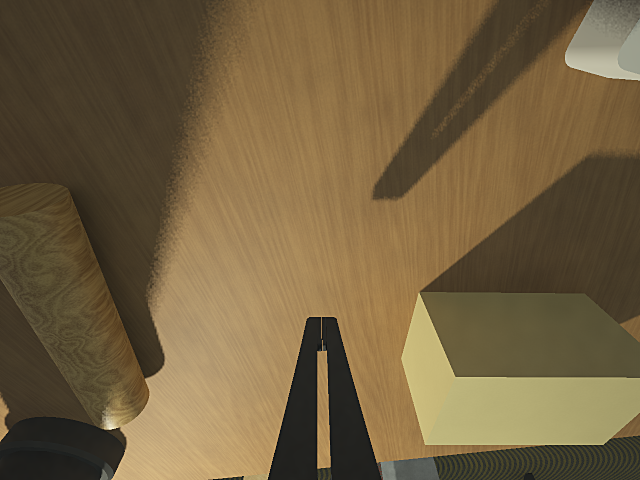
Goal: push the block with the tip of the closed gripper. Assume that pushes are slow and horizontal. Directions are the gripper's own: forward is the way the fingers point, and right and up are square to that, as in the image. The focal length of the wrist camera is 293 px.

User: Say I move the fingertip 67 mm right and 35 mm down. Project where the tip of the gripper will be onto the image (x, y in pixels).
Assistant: (454, 365)

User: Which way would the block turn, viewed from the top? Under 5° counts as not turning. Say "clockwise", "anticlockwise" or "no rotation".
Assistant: no rotation

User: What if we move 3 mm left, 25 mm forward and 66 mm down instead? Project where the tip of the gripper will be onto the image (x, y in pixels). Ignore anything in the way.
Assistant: (316, 361)

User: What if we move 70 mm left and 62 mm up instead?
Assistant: (110, 194)

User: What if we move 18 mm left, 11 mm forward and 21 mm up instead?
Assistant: (279, 268)
